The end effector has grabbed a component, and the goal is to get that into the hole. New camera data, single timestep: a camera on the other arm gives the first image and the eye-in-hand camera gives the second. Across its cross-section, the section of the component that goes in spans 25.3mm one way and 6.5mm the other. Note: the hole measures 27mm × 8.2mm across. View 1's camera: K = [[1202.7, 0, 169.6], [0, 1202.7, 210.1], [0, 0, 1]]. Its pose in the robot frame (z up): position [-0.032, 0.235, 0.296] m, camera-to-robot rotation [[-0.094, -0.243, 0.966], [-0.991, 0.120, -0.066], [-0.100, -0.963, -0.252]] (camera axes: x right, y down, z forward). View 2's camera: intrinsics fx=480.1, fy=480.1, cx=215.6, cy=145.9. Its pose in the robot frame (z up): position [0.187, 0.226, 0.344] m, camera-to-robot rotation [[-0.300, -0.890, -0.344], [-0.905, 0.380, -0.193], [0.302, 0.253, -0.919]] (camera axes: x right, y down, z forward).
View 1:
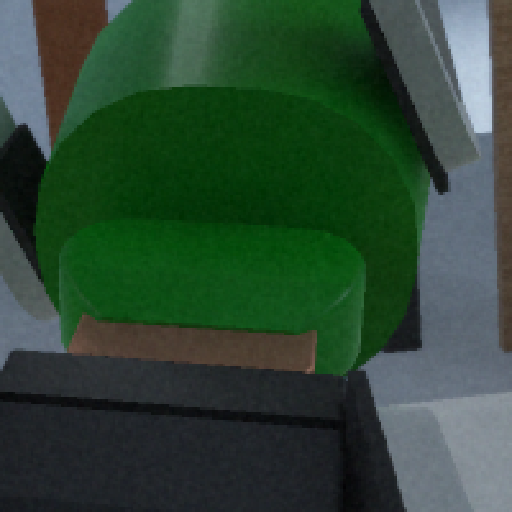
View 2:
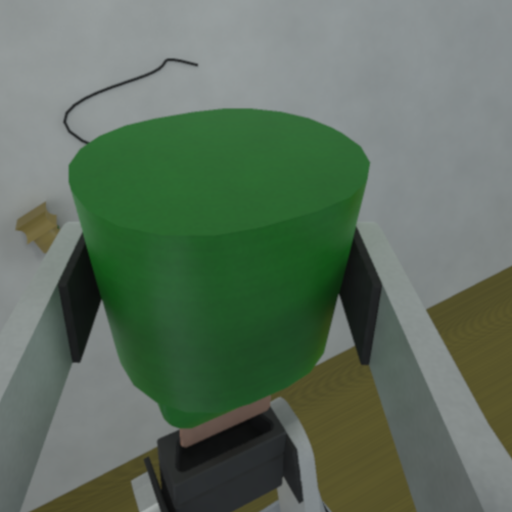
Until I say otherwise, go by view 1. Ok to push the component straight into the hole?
Yes. It's lined up and straight, so guide it straight in.

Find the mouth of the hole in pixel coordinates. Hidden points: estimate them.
[174, 419]

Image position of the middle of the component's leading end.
[187, 388]

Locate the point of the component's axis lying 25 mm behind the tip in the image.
[215, 277]

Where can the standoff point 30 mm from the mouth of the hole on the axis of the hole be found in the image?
[211, 279]

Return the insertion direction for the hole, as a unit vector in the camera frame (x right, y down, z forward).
[-0.15, 0.40, -0.90]

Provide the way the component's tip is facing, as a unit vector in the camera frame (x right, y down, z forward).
[-0.15, 0.40, -0.90]

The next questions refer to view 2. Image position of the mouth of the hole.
[222, 435]

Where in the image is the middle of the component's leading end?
[222, 418]

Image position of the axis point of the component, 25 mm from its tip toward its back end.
[221, 347]

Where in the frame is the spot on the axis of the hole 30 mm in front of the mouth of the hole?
[221, 351]

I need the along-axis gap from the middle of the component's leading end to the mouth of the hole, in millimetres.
6.1 mm

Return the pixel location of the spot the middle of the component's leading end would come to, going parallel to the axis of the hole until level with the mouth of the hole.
[222, 433]

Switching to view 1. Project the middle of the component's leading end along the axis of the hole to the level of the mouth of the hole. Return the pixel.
[178, 422]

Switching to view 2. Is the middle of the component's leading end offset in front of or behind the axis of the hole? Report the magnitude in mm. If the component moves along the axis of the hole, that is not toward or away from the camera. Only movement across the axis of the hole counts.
Behind, 0.4 mm
